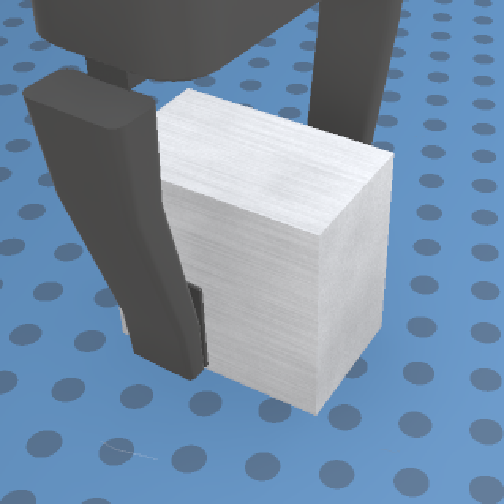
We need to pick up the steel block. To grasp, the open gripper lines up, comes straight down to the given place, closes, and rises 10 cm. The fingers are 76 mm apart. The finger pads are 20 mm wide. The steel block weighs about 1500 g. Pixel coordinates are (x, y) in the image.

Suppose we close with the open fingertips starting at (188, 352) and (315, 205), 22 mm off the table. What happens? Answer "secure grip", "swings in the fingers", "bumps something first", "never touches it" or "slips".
secure grip
